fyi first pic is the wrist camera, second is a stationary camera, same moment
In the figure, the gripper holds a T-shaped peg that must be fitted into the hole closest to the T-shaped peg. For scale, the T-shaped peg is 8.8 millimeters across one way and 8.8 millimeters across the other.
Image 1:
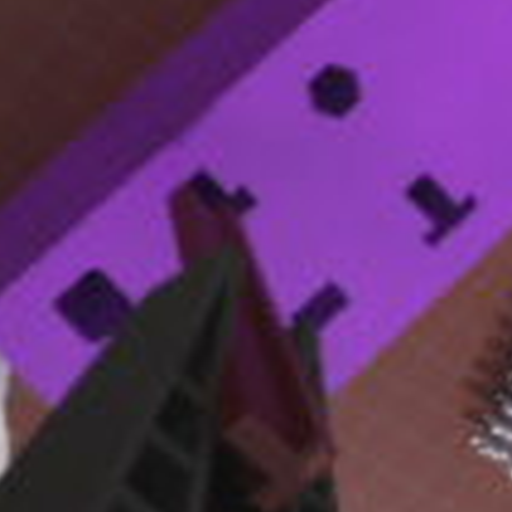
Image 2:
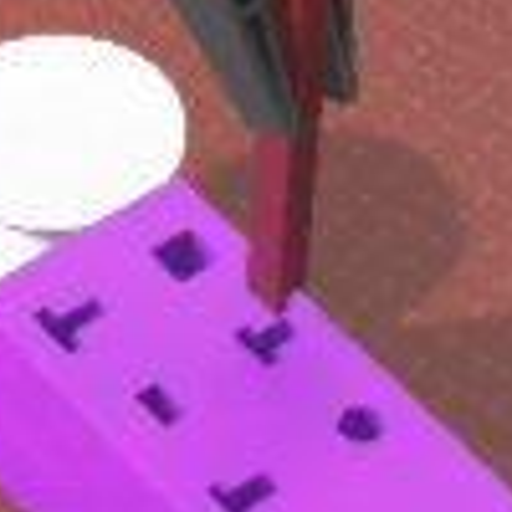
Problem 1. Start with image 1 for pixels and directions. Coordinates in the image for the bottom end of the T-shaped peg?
[195, 209]
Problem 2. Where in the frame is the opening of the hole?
[213, 200]
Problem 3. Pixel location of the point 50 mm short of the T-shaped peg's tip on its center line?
[232, 337]
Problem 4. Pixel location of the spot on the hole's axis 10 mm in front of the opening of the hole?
[222, 220]
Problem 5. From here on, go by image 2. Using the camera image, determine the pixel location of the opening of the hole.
[271, 338]
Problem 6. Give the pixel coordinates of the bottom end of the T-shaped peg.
[279, 294]
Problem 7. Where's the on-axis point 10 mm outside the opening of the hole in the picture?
[273, 301]
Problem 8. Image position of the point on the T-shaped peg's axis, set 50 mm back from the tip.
[296, 88]
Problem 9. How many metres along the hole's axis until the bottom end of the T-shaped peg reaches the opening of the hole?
0.0077 m
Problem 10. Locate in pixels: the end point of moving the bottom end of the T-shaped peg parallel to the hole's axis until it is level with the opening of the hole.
[278, 322]
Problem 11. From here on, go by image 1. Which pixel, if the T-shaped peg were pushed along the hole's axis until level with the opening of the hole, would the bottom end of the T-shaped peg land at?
[189, 194]
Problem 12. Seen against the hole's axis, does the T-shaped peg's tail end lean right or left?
Left
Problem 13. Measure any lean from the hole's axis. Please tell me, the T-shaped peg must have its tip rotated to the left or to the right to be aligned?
To the left.
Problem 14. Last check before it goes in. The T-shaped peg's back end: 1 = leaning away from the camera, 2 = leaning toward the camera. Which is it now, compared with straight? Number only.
2
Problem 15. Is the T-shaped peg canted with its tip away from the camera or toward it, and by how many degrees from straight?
Tip away from the camera, 2°
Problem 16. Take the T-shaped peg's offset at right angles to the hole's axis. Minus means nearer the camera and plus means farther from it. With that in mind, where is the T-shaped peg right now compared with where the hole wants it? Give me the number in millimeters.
-2.4 mm
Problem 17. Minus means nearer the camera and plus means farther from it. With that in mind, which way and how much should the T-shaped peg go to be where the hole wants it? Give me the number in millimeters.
+2.4 mm
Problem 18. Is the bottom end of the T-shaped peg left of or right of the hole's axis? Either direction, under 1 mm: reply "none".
Left
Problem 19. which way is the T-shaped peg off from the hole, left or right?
left
